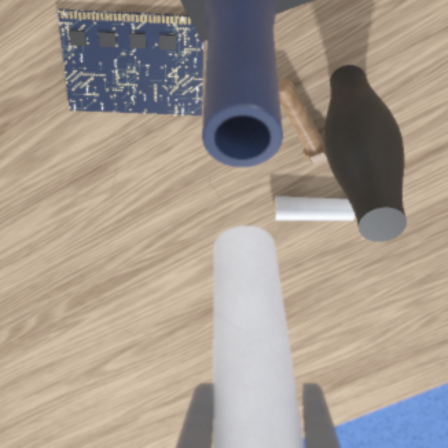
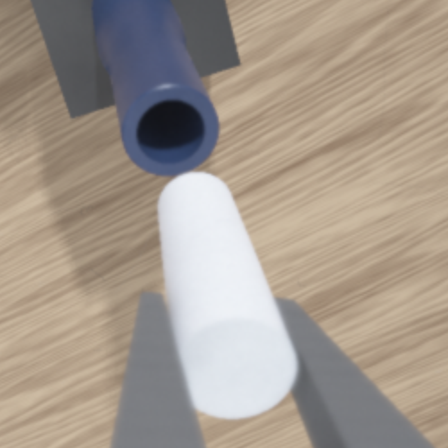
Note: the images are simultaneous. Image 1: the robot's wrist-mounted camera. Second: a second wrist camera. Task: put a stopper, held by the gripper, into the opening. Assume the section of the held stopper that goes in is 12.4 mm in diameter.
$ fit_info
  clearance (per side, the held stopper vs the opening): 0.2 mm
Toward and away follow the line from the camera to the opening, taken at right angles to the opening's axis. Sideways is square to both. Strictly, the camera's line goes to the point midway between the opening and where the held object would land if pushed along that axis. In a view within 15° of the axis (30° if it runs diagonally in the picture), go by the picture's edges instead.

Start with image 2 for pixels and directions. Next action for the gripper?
It's lined up and straight, so guide it straight in.

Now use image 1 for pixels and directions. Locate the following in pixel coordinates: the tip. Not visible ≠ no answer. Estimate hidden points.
(244, 247)

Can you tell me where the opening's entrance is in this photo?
(242, 138)

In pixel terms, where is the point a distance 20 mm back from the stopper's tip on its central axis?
(250, 340)

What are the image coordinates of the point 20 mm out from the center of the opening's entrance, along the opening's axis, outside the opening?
(243, 200)

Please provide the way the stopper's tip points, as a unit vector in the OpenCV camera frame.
[-0.07, -0.61, 0.79]

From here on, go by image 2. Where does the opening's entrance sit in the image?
(170, 132)

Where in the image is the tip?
(195, 206)

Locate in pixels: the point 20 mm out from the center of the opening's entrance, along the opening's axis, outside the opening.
(184, 174)

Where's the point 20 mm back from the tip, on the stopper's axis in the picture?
(210, 267)

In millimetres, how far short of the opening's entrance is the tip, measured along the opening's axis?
32.6 mm

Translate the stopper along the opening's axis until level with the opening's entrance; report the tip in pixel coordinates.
(170, 132)

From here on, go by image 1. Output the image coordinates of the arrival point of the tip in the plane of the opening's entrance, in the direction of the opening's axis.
(242, 138)
